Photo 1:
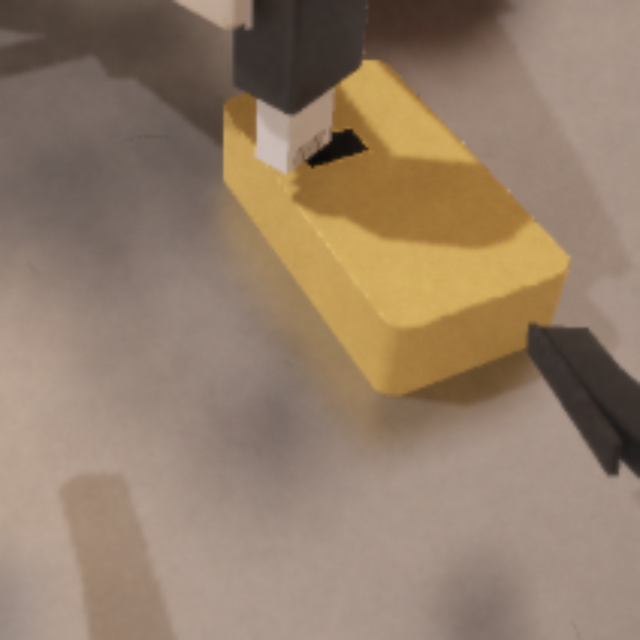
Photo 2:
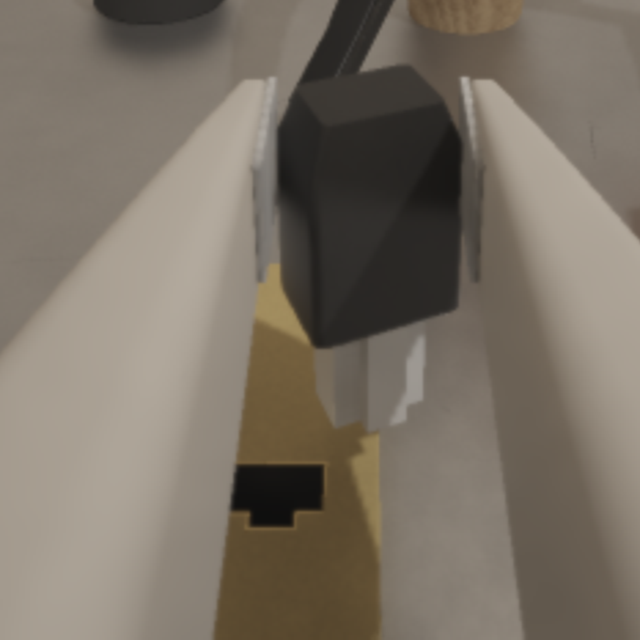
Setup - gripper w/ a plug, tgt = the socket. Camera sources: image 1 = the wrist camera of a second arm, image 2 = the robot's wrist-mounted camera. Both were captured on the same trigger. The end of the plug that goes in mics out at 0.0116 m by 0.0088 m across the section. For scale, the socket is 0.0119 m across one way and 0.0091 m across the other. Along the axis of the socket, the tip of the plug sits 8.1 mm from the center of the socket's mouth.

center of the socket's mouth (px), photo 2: (274, 487)
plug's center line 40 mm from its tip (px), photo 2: (369, 114)
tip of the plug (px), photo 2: (368, 396)
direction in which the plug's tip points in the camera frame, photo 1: [-0.02, 0.67, 0.74]
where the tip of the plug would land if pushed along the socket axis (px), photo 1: (290, 186)

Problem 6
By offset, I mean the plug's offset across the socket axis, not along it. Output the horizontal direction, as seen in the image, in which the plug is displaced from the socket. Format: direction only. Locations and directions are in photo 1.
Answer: left

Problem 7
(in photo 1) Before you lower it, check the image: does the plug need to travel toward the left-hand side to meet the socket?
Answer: No
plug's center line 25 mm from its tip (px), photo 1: (300, 23)

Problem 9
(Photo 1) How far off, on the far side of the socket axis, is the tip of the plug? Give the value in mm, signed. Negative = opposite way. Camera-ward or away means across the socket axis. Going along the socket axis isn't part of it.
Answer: -11.3

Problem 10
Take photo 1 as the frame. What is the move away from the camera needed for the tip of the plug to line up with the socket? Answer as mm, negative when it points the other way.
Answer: +11.3
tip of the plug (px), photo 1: (293, 150)
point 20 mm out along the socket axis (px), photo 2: (266, 358)

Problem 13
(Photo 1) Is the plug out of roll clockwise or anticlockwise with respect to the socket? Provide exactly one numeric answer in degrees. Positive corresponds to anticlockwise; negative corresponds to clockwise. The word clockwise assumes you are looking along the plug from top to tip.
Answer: +23

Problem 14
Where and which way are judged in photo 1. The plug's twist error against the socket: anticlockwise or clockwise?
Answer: The twist error is anticlockwise.
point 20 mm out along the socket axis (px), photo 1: (340, 54)
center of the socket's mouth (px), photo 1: (331, 148)

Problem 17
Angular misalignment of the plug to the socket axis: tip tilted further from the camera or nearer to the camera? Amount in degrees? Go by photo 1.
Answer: 0°
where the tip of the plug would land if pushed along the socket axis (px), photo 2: (369, 446)
